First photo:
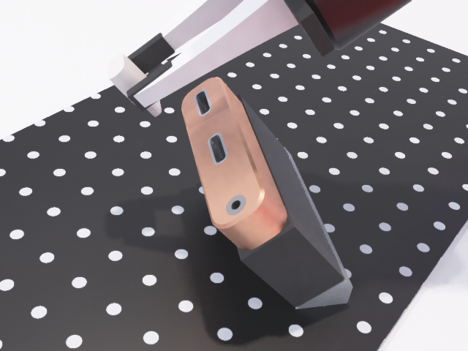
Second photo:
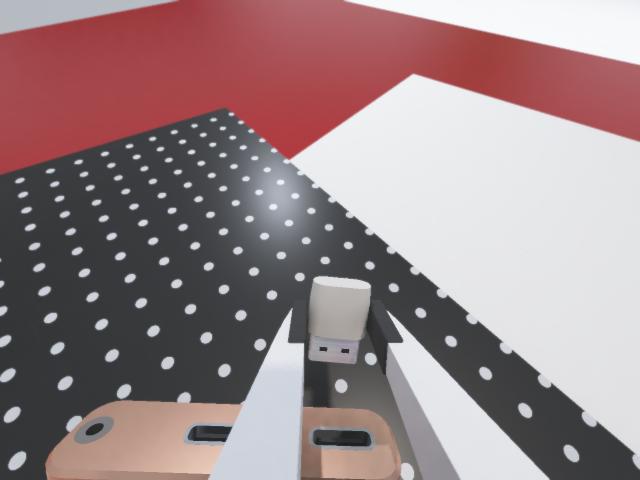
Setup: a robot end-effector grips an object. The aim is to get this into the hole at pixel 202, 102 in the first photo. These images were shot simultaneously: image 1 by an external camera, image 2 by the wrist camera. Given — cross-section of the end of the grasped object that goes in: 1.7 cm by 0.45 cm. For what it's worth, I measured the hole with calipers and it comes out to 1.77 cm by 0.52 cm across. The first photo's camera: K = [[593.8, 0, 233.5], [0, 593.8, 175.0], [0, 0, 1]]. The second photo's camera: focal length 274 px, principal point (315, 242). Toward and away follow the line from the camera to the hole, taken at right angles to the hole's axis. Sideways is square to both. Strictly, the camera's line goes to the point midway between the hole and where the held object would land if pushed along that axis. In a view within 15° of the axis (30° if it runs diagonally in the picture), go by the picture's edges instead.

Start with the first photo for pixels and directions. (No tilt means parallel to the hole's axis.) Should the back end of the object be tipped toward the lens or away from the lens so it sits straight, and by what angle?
Toward the lens, 4°

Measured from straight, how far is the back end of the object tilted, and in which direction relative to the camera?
4°, away from the camera

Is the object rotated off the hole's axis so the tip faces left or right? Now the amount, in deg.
Right, 1°

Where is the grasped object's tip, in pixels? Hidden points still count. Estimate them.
(156, 106)

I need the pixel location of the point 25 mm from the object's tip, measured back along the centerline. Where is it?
(120, 70)

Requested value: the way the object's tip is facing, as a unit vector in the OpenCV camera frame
[0.58, 0.58, 0.57]

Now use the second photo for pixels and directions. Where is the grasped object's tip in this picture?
(332, 358)

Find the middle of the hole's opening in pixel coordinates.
(341, 438)

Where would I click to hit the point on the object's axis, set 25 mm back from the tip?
(340, 291)

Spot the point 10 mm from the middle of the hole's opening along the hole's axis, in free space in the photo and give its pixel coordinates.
(343, 409)

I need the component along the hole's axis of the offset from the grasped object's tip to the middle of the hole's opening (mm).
15 mm

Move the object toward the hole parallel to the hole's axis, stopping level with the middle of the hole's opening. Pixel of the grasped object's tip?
(329, 395)

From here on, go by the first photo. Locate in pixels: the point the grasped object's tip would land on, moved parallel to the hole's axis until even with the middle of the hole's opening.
(175, 125)
